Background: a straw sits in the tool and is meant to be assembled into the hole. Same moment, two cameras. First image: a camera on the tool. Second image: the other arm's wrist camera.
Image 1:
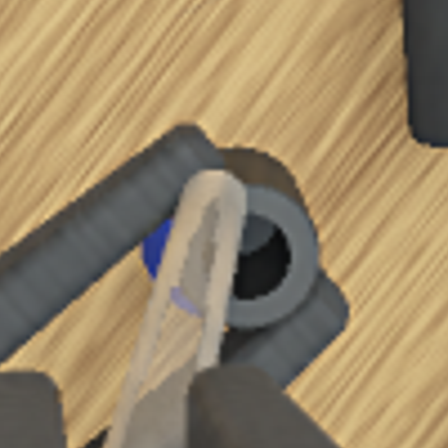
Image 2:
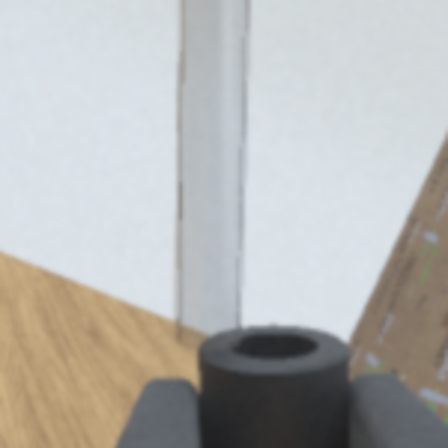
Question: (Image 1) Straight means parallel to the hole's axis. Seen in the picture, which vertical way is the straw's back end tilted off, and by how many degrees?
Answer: Down, 6.2°
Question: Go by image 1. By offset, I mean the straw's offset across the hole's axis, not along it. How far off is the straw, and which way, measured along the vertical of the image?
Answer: 6 mm toward the top
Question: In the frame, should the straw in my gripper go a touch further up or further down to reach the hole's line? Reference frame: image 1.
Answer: down
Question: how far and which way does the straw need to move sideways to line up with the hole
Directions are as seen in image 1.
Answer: 4 mm right
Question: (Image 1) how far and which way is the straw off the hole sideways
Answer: 4 mm left
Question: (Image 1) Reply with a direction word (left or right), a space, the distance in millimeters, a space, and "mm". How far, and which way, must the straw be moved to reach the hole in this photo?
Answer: right 4 mm
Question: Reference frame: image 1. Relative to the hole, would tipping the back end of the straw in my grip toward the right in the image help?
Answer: Yes
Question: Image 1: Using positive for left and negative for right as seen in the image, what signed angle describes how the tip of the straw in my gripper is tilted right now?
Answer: -4.5°
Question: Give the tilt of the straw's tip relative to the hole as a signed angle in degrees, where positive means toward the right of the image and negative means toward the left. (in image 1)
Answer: +4.5°
